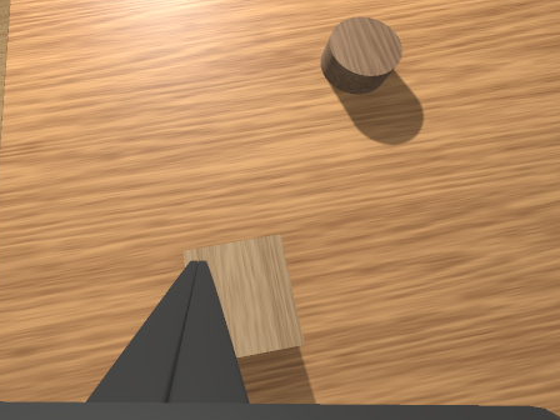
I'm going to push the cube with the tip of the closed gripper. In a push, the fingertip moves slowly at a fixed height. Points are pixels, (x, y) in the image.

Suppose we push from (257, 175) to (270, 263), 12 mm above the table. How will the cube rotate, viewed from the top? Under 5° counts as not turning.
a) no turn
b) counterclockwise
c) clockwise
c
